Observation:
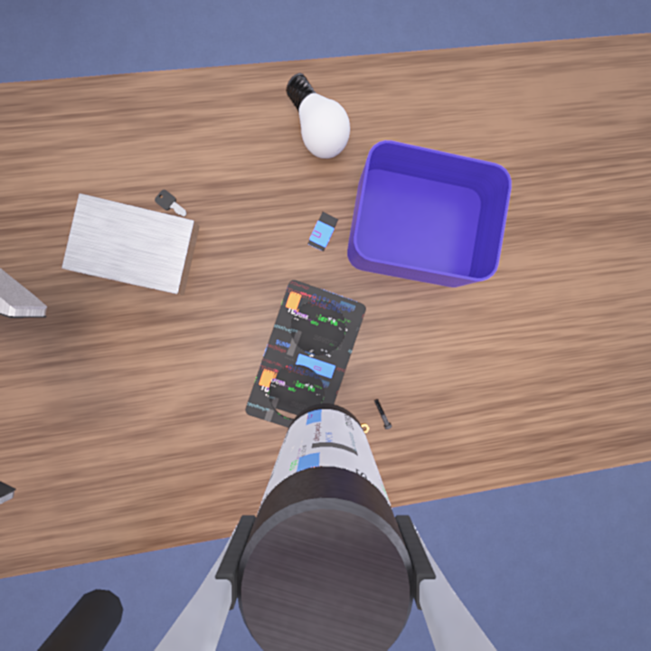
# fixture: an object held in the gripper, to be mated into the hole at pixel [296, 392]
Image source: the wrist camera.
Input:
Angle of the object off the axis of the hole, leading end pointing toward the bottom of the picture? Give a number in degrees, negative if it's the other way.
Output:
0
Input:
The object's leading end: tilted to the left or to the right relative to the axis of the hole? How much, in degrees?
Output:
right, 4 degrees
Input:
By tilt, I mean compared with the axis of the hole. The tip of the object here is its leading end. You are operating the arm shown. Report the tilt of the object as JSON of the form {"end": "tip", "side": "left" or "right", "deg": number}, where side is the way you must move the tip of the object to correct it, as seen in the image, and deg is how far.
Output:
{"end": "tip", "side": "left", "deg": 4}
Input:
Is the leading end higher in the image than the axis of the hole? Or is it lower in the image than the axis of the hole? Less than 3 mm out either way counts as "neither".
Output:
lower
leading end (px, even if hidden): x=325, y=442
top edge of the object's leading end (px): x=325, y=405
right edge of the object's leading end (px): x=362, y=442
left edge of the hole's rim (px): x=268, y=392
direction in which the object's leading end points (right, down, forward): [0.00, 0.00, 1.00]
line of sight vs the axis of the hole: 14 degrees
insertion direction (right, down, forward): [-0.06, 0.00, 1.00]
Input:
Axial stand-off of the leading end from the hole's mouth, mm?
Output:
Hard to tell when looking along the axis: probably 72 to 101 mm. A side view would settle it.
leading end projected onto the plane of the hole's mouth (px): x=319, y=404
